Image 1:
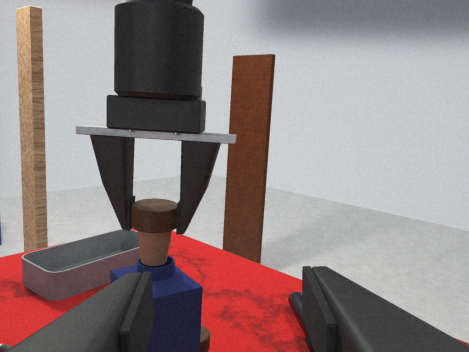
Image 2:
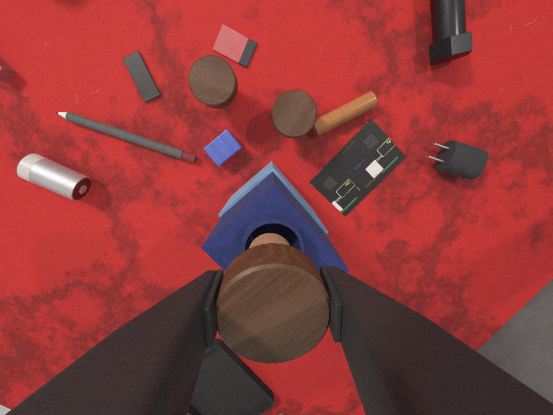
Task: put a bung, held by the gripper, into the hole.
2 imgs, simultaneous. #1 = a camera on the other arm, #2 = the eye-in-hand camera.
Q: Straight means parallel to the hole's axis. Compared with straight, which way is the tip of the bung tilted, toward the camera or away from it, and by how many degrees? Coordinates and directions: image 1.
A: Away from the camera, 2°
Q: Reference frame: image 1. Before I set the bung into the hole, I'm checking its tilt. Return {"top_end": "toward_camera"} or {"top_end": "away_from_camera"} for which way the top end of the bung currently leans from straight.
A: {"top_end": "toward_camera"}
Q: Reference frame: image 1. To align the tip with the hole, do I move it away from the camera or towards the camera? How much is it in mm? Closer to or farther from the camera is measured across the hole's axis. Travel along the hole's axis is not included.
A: Away, 0.7 mm
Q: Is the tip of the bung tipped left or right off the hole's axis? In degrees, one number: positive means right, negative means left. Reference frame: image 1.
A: -1
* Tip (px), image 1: x=153, y=260
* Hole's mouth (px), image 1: x=156, y=260
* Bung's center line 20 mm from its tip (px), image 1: x=154, y=236
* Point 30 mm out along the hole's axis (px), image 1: x=156, y=224
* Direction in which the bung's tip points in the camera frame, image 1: [-0.07, 0.97, 0.21]
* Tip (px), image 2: x=269, y=252
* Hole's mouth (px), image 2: x=272, y=250
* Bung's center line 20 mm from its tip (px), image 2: x=271, y=274
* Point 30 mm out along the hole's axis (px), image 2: x=274, y=281
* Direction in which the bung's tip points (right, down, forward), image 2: [-0.05, -0.27, 0.96]
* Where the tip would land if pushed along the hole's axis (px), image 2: x=269, y=252
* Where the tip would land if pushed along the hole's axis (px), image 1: x=153, y=261
